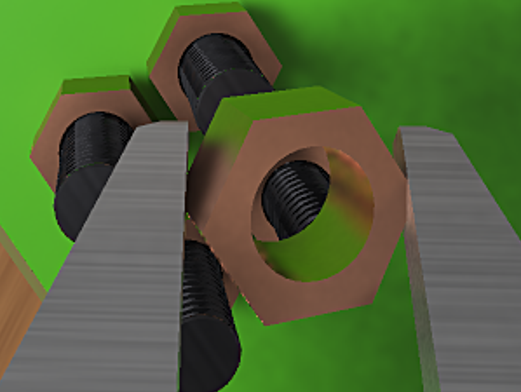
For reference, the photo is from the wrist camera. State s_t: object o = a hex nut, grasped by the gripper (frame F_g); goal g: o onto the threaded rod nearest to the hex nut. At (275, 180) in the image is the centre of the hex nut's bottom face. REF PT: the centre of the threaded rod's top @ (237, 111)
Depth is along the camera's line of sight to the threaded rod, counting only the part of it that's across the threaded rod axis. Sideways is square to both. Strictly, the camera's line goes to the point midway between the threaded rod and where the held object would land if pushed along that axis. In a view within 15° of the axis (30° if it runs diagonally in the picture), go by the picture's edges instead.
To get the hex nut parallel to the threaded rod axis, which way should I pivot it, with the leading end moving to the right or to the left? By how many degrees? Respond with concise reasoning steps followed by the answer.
Leading end at (275, 180)
10 mm back along its center line: (321, 220)
If it were straight, that would be at (301, 228)
The difference has a component of 21.5 px to the right
At about 12.93 px/mm, that's 21.5 / 12.93 = 1.7 mm
Its back end leans asin(1.7 / 10) = 10° that way, so its leading end points to the left
=> Right, 10°

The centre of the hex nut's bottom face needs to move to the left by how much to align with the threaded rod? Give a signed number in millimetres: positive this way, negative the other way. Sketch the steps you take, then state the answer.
Leading end at (275, 180), threaded rod at (237, 111)
Gap along the axis ≈ 21.5 mm
Pushed straight on, it lands at (237, 111)
Its miss has a component of 0.2 px to the left
Scale that way ≈ 8.74 px/mm
Offset = 0.2 / 8.74 = 0.0 mm
=> 0.0
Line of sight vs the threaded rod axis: 19°
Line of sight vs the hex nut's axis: 27°
